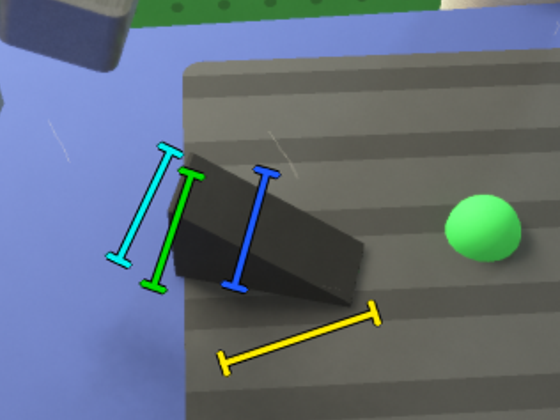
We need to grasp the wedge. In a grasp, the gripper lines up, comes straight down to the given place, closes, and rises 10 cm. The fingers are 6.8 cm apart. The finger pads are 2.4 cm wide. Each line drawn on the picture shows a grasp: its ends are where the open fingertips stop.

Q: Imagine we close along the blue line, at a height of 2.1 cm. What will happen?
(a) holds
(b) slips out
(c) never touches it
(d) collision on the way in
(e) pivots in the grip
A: a
